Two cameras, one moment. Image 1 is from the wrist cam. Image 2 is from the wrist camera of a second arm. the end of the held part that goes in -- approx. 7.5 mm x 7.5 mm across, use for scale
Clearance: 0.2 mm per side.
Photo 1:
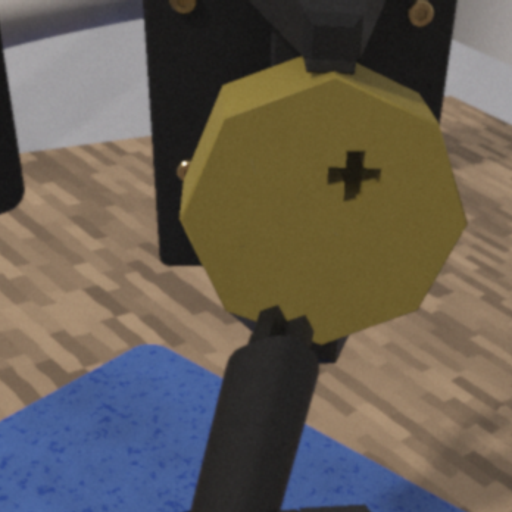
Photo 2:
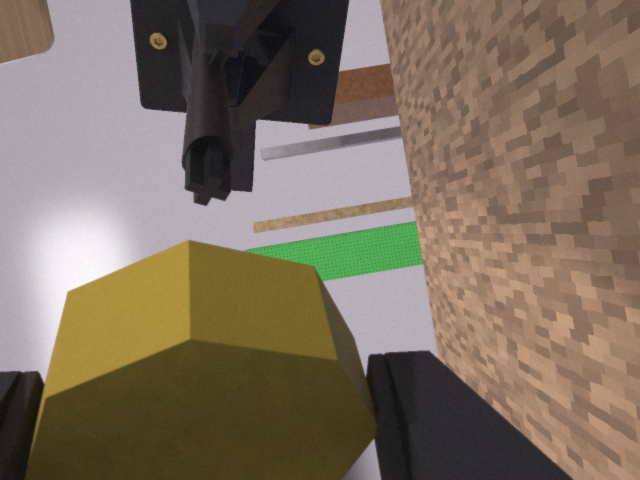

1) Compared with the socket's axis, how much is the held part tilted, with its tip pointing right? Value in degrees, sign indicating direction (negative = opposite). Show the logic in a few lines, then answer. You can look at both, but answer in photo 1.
Tip at [282, 330]
20 mm back along its center line: [255, 435]
If it were straight, that would be at [293, 429]
The difference has a component of 39.2 px left
At about 9.74 px/mm, that's 39.2 / 9.74 = 4.0 mm
Its tail end leans asin(4.0 / 20) = 12° that way, so its tip points right
Answer: +12
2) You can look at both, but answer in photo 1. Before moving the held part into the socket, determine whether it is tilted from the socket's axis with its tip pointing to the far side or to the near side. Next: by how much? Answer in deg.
0°
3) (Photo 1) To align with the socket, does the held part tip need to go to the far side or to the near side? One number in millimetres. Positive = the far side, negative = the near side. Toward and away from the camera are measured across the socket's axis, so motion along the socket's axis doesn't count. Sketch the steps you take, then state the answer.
Photo 1: tip at [282, 330], socket at [354, 176]
Photo 2: tip at [208, 191], socket at [158, 375]
Let g be the gap along the axis, d the offset away from photo 1's camera, and s the offset to the right in photo 1
s ≈ -13.6 mm
In photo 1 it looks 14.6 mm out along the axis: 0.37 g + 0.92 d + 0.13 s = 14.6
In photo 2 it looks 30.5 mm out along the axis: 0.79 g - 0.04 d - 0.62 s = 30.5
Solving: g = 28.3 mm, d = 6.4 mm
Answer: -6.4
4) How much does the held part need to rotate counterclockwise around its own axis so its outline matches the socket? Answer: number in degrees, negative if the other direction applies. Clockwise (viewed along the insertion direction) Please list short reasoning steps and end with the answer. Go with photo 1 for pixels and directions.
Across its tip, its midline runs from [255, 339] to [310, 321]
Matched to the socket, that would run from [252, 327] to [313, 333]
So it's rolled about 27° counterclockwise
Answer: -27
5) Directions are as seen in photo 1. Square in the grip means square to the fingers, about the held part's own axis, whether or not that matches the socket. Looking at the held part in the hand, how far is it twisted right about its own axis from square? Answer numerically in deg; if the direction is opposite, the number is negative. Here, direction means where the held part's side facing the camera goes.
-23
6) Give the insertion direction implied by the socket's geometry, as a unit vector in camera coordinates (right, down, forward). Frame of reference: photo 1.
[-0.15, -0.53, 0.84]
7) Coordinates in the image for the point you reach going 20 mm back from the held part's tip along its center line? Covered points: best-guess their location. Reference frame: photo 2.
[207, 115]
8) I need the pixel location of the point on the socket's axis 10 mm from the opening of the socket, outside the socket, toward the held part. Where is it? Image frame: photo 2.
[159, 324]
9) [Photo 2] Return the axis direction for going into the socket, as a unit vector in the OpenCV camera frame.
[0.18, 0.63, -0.75]
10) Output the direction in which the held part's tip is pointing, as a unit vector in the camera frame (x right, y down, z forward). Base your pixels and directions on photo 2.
[0.12, 0.77, -0.62]
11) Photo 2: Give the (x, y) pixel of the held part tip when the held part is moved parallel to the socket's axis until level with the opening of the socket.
[215, 312]
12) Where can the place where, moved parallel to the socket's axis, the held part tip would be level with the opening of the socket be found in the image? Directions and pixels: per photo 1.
[272, 233]
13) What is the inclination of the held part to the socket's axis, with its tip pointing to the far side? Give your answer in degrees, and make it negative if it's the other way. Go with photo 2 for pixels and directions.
+12
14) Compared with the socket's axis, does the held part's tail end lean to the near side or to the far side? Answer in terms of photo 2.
near side
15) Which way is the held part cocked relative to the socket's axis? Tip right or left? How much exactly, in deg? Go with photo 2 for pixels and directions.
1° left
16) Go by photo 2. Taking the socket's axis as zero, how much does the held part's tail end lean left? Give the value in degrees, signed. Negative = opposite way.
-1
